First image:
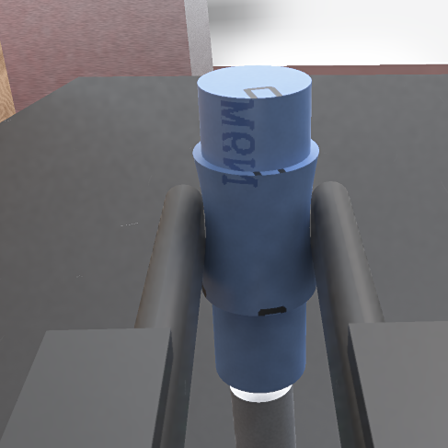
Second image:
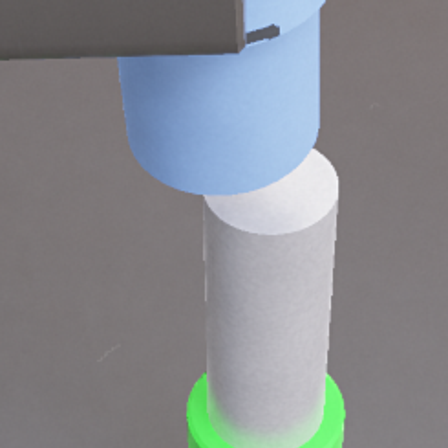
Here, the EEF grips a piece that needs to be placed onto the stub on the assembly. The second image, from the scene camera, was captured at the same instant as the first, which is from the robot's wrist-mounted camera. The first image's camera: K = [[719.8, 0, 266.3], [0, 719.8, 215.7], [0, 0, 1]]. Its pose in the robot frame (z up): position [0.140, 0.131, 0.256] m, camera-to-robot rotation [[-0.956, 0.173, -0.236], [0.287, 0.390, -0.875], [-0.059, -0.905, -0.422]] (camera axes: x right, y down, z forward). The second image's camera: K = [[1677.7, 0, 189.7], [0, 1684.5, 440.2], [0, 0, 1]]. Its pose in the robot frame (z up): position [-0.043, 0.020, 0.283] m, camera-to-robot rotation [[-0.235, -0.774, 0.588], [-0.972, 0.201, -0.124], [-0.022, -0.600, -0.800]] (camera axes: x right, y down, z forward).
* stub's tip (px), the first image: (261, 381)
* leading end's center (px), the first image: (260, 363)
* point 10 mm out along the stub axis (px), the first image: (258, 351)
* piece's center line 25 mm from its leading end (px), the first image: (258, 281)
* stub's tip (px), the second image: (270, 185)
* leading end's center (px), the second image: (222, 125)
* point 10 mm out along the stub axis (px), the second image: (271, 125)
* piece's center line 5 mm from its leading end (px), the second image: (220, 95)
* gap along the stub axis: 10.2 mm
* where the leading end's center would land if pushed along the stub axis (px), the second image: (223, 187)
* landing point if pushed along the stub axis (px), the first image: (263, 395)
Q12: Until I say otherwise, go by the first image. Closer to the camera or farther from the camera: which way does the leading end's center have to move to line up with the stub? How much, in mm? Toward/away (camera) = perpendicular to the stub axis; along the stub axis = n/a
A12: 5.9 mm farther
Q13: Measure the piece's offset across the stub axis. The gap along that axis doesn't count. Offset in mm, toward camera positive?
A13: 5.9 mm
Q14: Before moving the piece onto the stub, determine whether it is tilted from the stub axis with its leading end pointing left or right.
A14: left
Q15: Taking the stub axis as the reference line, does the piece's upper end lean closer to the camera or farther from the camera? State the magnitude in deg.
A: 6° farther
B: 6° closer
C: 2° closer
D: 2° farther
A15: C
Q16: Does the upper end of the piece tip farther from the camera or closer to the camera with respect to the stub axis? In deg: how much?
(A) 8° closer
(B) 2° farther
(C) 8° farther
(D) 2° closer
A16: D
